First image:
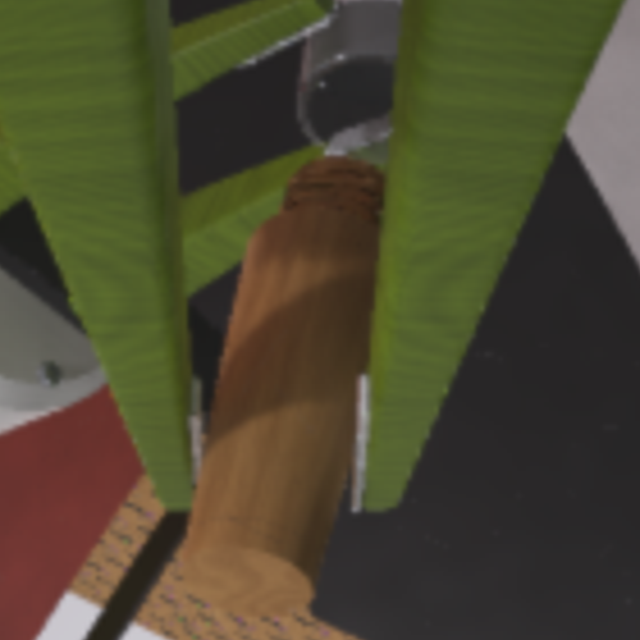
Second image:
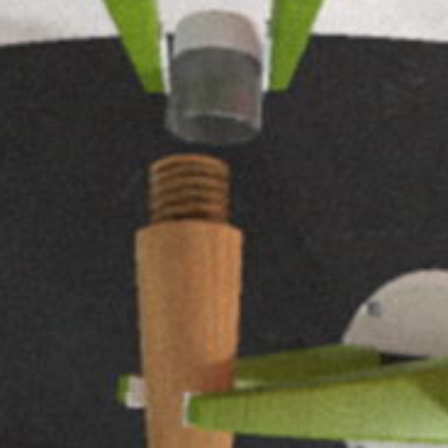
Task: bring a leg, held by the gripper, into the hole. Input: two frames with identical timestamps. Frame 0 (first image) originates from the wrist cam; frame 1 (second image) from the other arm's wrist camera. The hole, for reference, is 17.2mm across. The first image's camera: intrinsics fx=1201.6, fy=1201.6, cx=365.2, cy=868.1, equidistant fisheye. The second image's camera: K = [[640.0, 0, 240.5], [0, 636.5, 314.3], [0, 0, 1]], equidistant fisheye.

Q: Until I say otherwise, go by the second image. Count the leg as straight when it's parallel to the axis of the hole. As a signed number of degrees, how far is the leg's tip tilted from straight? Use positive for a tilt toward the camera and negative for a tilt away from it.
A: -6°

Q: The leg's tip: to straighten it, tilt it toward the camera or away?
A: Toward, by 6°.

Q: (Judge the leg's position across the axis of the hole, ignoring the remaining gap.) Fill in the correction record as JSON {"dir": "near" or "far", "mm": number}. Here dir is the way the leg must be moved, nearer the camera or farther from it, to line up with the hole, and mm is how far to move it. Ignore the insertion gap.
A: {"dir": "far", "mm": 6.4}

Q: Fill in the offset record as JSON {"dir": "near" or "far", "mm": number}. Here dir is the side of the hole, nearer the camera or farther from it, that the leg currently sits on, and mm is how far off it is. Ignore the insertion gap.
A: {"dir": "near", "mm": 6.4}

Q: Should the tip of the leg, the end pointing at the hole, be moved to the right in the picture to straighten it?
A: Yes

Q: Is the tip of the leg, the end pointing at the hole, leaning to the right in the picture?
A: No
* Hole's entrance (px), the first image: (370, 110)
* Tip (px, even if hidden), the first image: (344, 197)
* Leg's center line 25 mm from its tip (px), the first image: (310, 326)
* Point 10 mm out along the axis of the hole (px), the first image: (367, 153)
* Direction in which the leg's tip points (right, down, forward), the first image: [0.15, -0.94, 0.30]
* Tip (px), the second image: (189, 169)
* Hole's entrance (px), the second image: (212, 129)
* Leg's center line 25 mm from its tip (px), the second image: (188, 292)
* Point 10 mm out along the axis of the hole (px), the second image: (209, 174)
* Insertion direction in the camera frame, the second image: [0.05, -1.00, 0.06]
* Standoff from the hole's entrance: 10.9 mm
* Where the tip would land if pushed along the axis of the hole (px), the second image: (192, 118)
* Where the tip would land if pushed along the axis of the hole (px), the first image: (348, 149)
